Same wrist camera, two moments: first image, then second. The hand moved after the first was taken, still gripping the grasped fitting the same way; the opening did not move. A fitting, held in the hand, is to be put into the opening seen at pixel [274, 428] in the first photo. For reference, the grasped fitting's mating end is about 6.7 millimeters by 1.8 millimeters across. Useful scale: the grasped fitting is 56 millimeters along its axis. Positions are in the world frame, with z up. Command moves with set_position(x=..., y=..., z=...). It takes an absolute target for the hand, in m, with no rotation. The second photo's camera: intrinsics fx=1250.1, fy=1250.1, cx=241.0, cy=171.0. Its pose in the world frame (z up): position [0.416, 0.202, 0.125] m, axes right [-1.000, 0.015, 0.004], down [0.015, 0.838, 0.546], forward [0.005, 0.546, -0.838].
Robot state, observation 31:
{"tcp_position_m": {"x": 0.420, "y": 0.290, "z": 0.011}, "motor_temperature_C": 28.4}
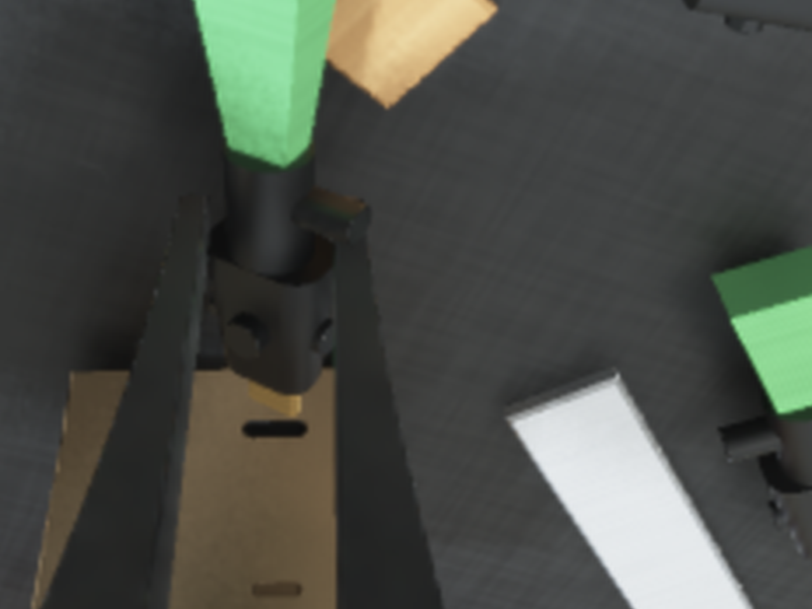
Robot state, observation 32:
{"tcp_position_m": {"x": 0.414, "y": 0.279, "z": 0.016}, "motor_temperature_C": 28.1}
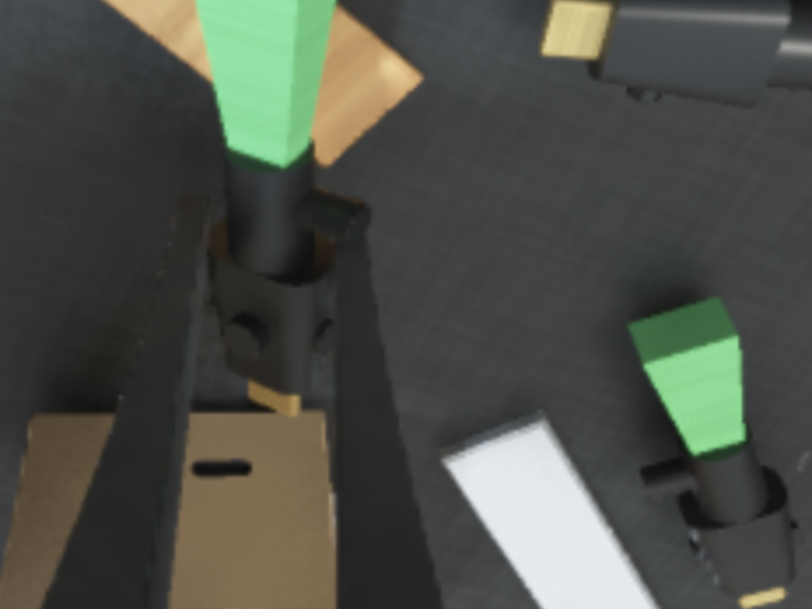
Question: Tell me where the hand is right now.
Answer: {"x": 0.414, "y": 0.279, "z": 0.016}
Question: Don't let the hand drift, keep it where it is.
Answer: set_position(x=0.414, y=0.279, z=0.016)
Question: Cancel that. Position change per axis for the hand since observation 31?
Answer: {"x": -0.006, "y": -0.011, "z": 0.005}
